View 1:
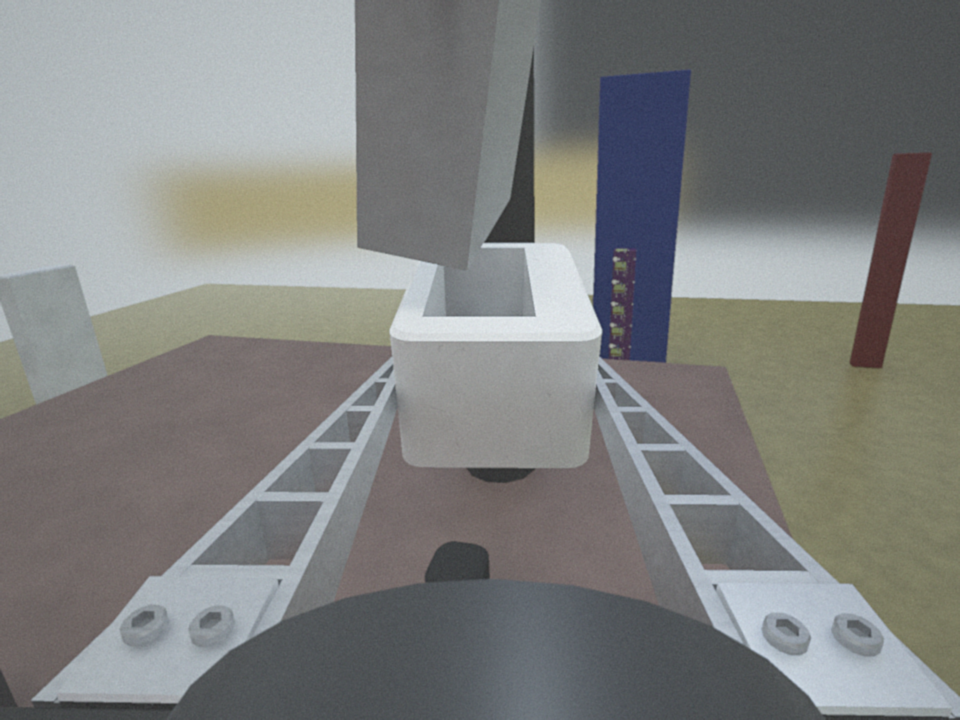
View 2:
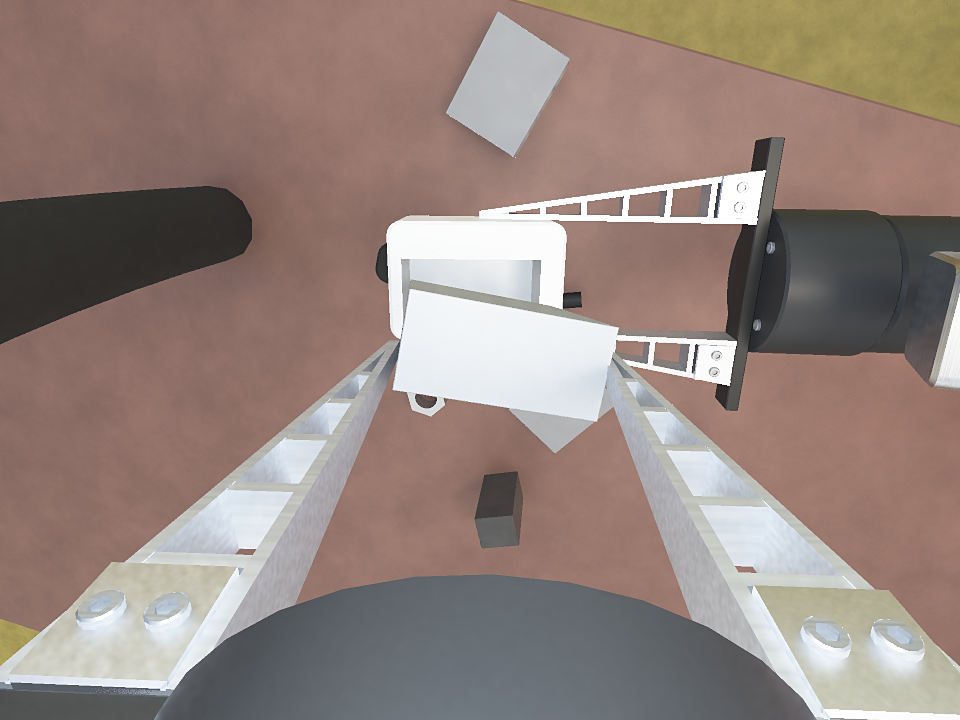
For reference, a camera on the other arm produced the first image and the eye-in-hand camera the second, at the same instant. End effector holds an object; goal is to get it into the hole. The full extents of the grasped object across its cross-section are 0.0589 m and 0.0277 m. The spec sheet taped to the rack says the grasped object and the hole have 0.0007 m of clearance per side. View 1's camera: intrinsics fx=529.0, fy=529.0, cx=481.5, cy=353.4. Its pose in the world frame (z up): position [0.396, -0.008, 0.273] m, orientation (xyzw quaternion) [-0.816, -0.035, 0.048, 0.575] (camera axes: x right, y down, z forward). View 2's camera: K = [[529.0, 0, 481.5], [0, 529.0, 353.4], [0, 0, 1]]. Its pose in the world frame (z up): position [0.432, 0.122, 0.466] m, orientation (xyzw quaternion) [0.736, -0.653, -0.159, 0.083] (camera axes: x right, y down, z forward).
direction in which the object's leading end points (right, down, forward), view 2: [-0.13, -0.17, 0.98]
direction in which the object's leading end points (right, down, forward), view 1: [-0.12, 0.82, 0.56]
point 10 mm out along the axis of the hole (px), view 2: (471, 297)
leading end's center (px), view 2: (475, 325)
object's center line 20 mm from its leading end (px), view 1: (451, 147)
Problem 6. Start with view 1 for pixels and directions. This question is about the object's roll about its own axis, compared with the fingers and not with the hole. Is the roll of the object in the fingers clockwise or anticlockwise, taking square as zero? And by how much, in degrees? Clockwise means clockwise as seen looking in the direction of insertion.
clockwise, 10°
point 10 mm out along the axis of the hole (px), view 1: (481, 244)
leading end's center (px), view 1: (444, 220)
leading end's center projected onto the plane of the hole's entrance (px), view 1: (447, 278)
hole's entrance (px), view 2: (471, 292)
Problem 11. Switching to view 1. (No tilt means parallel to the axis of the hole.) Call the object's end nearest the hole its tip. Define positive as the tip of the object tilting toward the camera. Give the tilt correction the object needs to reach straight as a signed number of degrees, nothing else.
7
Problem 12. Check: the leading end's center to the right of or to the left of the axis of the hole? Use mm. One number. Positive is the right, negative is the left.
-10
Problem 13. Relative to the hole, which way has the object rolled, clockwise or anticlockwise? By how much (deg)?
clockwise, 11°
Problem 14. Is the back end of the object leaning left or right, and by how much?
Right, 7°
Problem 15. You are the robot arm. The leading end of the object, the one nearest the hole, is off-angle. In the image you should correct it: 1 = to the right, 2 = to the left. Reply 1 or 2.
1
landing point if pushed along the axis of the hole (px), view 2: (475, 315)
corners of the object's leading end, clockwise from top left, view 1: (357, 248), (429, 183), (509, 199), (467, 271)
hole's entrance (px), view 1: (481, 276)
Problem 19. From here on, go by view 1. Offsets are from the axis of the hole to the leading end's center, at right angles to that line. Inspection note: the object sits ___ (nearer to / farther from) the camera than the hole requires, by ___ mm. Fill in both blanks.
Nearer to, 1 mm
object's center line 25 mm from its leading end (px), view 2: (483, 334)
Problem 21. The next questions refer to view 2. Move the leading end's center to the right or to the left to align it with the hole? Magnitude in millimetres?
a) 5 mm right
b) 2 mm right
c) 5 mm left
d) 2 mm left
d
